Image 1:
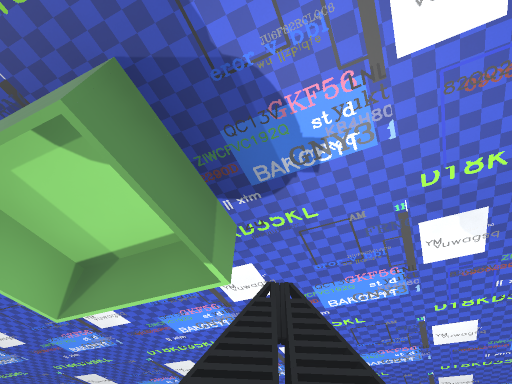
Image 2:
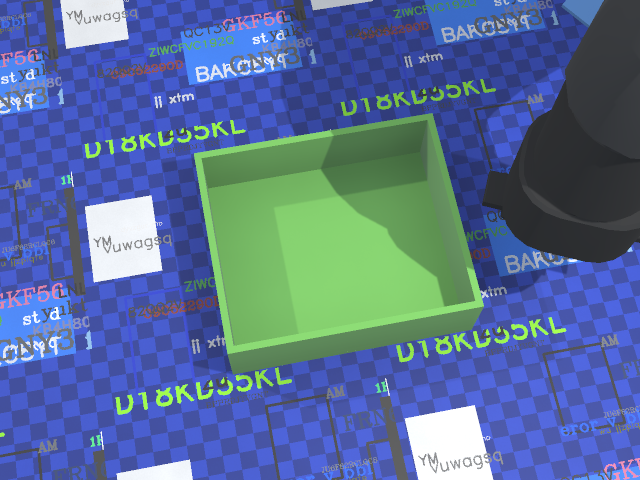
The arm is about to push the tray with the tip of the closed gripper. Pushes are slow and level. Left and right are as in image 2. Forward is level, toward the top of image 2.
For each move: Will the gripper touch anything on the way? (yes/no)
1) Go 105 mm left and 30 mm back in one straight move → no
